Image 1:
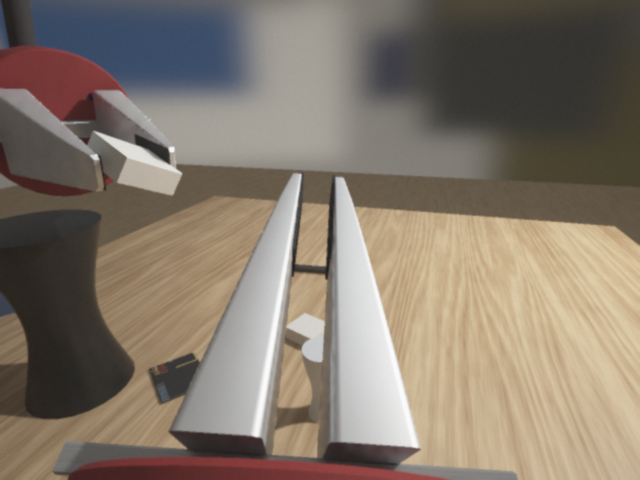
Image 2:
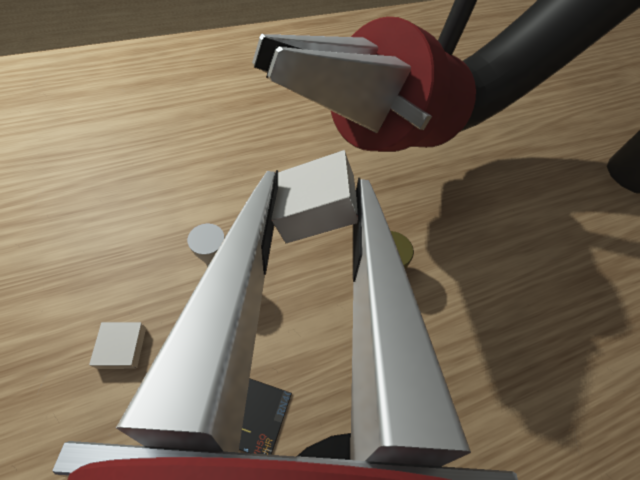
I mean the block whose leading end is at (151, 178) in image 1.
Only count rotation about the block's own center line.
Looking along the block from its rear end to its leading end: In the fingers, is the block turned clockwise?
No
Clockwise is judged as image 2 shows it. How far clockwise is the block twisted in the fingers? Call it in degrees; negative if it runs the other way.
-25
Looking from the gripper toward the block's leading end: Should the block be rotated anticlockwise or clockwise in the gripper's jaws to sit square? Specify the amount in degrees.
25° clockwise
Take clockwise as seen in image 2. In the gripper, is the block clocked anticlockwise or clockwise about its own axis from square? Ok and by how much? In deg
25° anticlockwise
